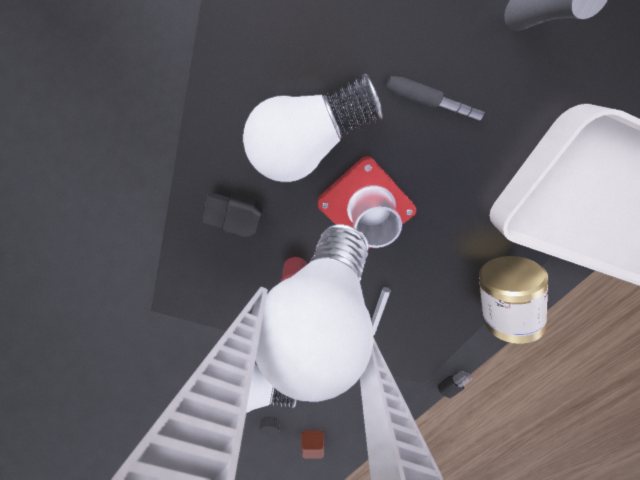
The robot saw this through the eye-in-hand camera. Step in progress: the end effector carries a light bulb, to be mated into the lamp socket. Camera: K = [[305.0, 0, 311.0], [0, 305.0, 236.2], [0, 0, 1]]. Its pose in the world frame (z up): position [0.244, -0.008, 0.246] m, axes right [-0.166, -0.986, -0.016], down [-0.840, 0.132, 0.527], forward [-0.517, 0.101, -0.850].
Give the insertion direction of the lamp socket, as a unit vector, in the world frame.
[0.00, 0.00, -1.00]

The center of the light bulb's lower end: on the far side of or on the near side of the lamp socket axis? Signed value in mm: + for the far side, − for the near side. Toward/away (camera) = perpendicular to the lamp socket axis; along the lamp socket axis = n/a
-16.5

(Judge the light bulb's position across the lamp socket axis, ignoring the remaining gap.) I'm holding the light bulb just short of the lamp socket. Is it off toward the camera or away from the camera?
It's off toward the camera.

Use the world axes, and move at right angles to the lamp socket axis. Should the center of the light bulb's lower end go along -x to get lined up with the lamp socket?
yes

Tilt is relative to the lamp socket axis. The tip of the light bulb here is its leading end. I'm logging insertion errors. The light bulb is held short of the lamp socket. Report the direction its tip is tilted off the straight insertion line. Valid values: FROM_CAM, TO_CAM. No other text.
TO_CAM

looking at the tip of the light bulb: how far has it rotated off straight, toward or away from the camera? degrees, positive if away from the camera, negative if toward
-5°

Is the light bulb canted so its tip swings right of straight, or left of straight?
Right
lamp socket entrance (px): (378, 227)
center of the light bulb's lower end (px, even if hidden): (344, 242)
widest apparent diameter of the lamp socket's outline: 44 px
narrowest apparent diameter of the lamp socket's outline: 36 px
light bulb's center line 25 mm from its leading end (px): (332, 277)
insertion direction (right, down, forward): [0.02, -0.53, 0.85]
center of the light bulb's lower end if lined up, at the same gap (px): (388, 258)
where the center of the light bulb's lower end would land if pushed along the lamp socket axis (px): (340, 213)
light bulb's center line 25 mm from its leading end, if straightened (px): (349, 272)
